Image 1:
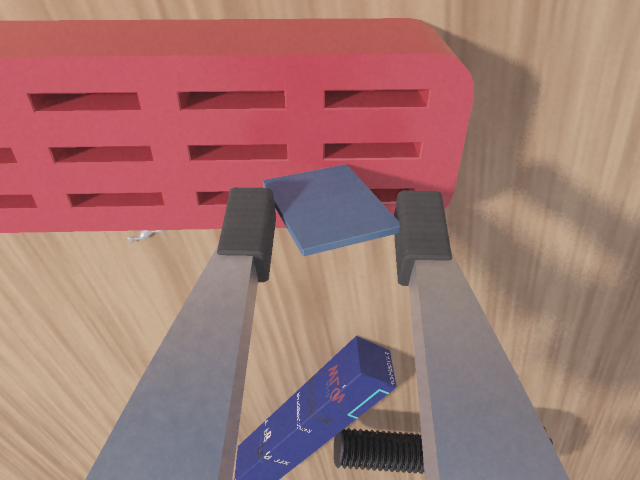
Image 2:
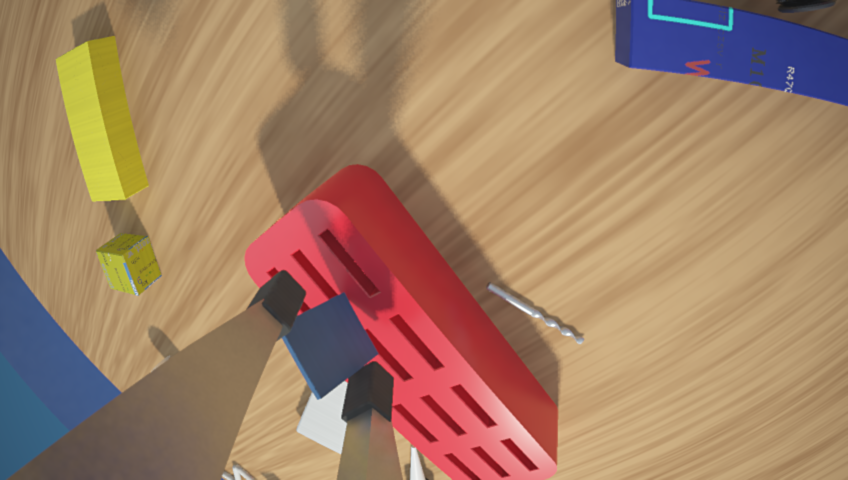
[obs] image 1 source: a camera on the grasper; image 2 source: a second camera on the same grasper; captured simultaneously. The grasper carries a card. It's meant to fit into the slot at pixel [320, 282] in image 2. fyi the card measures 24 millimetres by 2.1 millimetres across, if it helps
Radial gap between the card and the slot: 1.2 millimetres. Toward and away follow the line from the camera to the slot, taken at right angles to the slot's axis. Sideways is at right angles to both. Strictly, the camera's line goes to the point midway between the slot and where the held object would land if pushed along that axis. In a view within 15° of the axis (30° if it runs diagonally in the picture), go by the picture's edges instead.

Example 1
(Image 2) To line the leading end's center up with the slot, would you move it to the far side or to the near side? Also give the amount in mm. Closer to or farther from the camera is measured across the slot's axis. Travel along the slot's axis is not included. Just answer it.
near side, 2.2 mm

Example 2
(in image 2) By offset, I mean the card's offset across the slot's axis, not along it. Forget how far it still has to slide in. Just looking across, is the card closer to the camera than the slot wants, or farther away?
farther away

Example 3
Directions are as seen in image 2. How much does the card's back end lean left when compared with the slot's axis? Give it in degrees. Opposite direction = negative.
18

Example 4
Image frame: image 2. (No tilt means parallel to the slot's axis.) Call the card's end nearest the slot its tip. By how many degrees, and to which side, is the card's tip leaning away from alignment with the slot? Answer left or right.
18 degrees, right

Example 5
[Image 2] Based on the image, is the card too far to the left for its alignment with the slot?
No

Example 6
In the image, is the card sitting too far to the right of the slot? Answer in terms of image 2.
Yes

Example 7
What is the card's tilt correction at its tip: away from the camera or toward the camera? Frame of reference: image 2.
The tip needs 6° toward the camera.

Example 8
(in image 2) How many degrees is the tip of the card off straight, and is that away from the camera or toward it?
6°, away from the camera
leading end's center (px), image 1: (305, 174)
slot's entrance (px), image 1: (372, 151)
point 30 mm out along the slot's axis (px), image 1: (389, 214)
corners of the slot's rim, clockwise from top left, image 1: (324, 144), (421, 143), (419, 157), (324, 159)
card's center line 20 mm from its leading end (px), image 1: (333, 212)
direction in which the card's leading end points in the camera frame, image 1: [-0.36, -0.56, 0.75]
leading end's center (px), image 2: (359, 324)
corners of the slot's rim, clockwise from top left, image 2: (291, 255), (299, 249), (349, 308), (340, 312)
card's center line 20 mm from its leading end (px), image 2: (323, 347)
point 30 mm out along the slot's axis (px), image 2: (277, 337)
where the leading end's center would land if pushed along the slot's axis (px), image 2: (363, 316)
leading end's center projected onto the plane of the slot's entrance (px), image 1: (305, 167)
